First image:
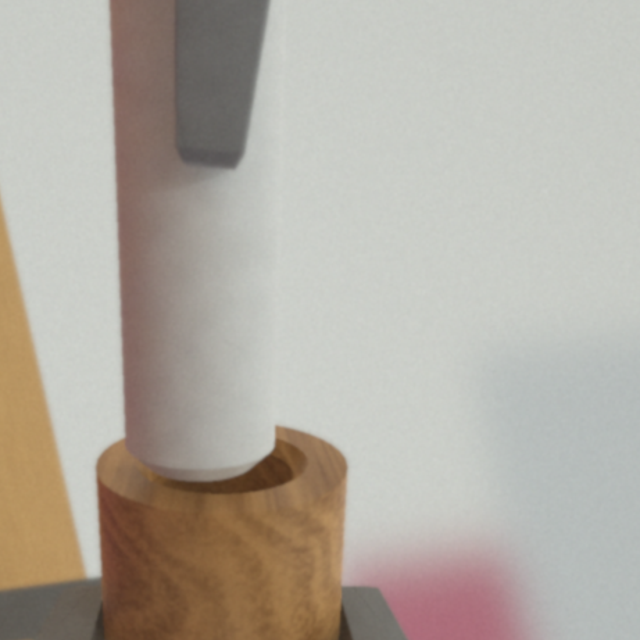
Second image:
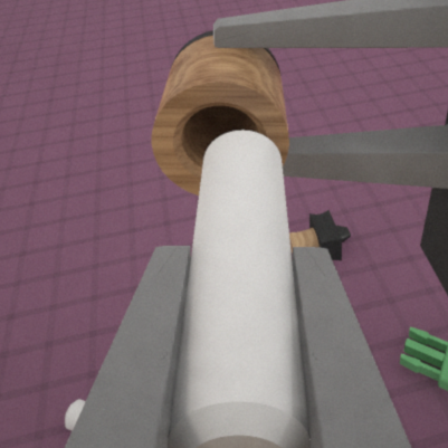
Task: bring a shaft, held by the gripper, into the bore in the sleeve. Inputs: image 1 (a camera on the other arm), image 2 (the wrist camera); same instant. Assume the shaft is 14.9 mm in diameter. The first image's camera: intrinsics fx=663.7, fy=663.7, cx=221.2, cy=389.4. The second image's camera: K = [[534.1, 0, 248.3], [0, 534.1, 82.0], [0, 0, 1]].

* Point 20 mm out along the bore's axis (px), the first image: (221, 270)
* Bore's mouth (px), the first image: (221, 458)
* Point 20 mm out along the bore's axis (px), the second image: (214, 211)
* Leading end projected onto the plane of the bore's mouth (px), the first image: (200, 474)

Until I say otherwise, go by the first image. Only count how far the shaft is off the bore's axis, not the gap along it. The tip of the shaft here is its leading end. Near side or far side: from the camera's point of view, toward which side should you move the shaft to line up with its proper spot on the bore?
Far side

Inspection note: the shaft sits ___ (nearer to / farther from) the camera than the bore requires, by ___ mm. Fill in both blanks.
Nearer to, 4.3 mm
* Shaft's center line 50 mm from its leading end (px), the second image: (239, 415)
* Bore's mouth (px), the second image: (220, 143)
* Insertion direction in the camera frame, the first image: [0.00, 0.96, 0.26]

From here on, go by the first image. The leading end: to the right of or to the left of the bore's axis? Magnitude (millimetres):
Left, 2.2 mm

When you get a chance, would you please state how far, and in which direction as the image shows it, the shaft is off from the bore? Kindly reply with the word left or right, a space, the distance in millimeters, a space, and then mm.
left 2.2 mm
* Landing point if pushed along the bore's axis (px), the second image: (242, 153)
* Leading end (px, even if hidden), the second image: (242, 158)
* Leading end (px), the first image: (200, 459)
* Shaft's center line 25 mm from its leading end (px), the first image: (199, 201)

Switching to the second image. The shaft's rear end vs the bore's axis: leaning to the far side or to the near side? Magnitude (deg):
Near side, 0.3°
